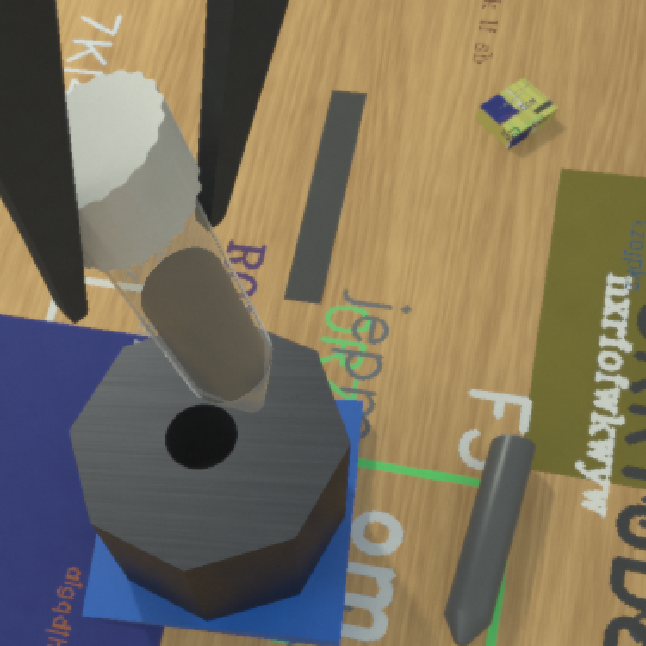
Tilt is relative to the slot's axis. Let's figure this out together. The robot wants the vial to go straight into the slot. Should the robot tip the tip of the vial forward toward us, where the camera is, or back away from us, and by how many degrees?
Back away from us, 3 degrees.
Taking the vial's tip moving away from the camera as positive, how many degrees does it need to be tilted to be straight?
3°
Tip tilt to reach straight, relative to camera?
3° away from the camera.
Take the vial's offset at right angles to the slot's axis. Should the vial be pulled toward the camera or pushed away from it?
pushed
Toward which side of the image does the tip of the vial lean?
Right
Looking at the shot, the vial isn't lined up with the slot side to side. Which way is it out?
Right
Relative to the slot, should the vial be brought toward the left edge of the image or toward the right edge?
It should be brought toward the left edge.
